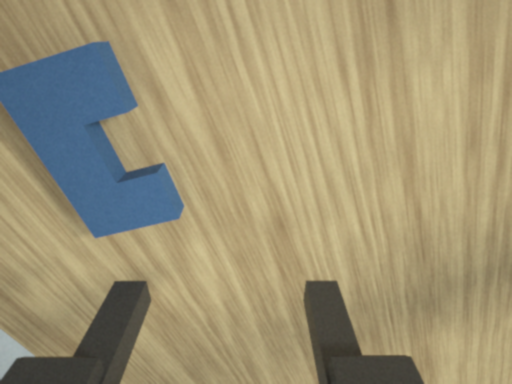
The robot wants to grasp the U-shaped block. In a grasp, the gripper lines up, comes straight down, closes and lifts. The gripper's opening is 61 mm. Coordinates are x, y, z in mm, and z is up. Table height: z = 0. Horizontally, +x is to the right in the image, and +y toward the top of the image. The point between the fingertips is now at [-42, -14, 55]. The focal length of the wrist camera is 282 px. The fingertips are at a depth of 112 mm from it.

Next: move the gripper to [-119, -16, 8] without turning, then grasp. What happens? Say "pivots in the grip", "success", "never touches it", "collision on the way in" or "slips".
collision on the way in

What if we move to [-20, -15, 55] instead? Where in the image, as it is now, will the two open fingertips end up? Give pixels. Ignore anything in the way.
[206, 289] and [358, 288]

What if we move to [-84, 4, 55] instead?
[25, 252] and [194, 252]

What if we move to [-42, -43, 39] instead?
[171, 303] and [294, 303]

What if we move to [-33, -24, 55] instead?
[175, 305] and [322, 304]
